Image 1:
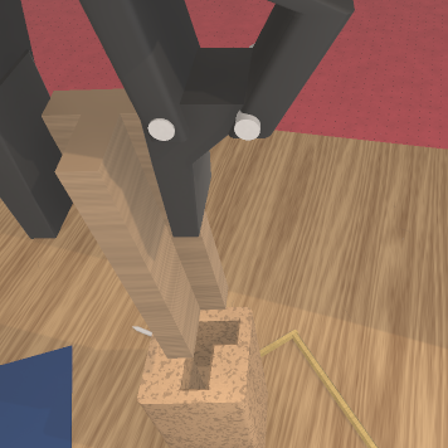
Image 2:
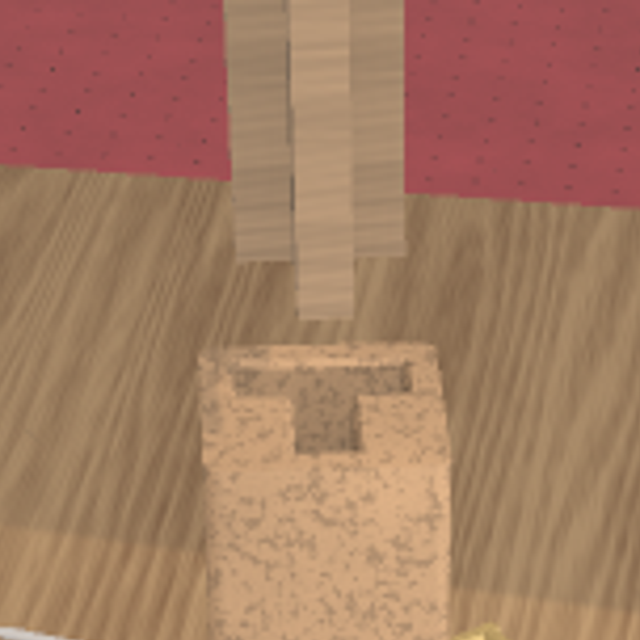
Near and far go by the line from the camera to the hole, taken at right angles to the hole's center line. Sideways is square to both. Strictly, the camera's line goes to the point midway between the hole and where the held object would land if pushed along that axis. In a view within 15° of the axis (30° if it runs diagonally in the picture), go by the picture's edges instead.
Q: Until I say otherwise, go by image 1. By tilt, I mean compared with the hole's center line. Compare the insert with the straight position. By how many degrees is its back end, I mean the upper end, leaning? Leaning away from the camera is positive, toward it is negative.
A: -2°

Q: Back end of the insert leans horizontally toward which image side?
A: Left

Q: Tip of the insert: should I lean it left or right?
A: Left.
